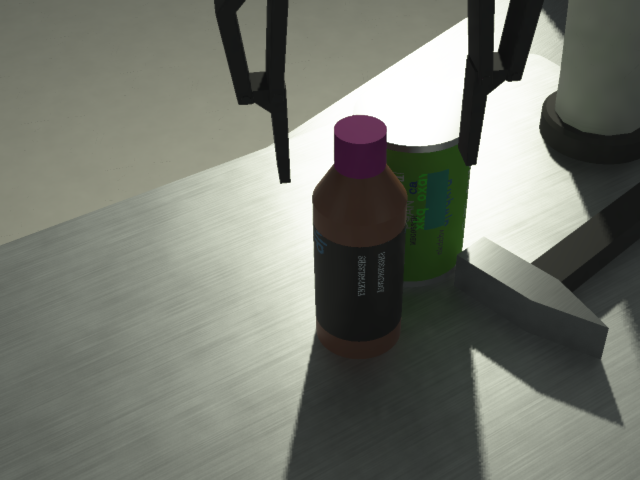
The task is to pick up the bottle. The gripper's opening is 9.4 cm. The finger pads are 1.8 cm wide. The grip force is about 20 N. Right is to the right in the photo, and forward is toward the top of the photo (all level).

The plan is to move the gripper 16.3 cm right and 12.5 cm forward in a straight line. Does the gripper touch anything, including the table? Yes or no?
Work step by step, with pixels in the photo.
Path of the gripper's tip: (376, 164) to (622, 47)
Height above the table: 12.2 cm to 12.2 cm
After 3.0 cm, a finger hits the bottle at (335, 161).
Answer: Yes
